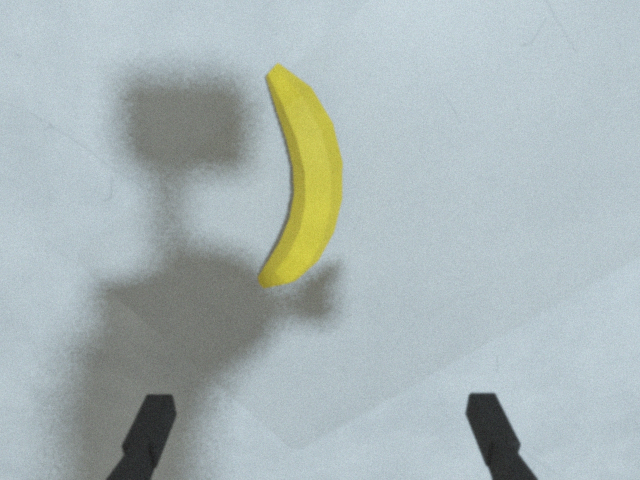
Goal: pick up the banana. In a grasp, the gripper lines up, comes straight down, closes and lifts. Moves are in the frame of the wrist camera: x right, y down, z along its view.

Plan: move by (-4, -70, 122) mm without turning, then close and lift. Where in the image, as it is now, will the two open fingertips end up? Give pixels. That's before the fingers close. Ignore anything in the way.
(242, 196) and (385, 195)

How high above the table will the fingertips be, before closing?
7 mm

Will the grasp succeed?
Yes

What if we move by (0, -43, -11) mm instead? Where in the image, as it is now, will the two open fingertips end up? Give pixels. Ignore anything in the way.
(161, 250) and (480, 249)
